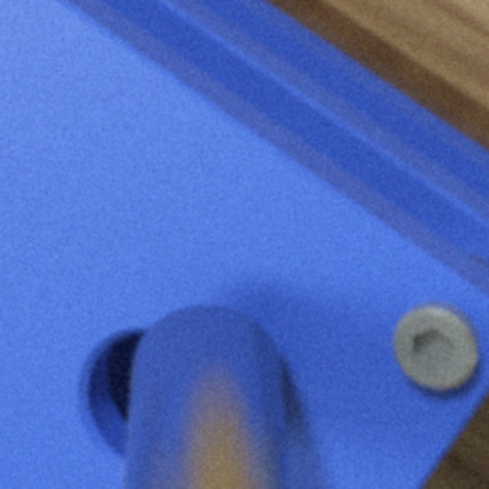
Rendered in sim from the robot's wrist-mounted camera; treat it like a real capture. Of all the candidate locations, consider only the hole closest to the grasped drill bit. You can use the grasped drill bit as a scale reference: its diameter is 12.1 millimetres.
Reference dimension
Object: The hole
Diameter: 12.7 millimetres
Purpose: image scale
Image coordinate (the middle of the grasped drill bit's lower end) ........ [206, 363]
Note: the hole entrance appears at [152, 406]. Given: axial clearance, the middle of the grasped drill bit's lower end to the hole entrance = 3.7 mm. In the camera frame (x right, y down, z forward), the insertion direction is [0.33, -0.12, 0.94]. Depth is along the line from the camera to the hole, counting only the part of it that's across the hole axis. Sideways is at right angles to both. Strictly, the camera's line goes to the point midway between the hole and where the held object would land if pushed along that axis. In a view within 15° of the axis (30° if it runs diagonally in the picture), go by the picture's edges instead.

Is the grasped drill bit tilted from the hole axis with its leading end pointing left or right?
Left
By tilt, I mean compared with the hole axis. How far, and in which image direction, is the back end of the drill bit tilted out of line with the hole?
20° to the right
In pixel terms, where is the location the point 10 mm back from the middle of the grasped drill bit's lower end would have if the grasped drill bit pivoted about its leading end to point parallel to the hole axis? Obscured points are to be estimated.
[163, 413]
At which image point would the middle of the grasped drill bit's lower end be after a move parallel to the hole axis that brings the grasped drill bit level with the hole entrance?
[221, 346]
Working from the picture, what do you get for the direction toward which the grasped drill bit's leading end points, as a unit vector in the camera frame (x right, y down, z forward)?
[0.00, -0.26, 0.96]
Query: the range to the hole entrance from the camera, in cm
14.3 cm
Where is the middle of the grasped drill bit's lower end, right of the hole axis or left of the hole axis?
Right
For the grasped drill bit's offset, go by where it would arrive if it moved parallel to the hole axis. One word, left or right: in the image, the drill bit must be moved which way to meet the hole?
left
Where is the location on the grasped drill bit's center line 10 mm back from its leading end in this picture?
[206, 433]
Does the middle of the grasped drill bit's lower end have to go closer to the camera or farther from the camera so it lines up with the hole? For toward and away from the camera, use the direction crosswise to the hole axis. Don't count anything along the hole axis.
Farther
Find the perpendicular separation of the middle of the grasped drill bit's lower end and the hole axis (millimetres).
8.8
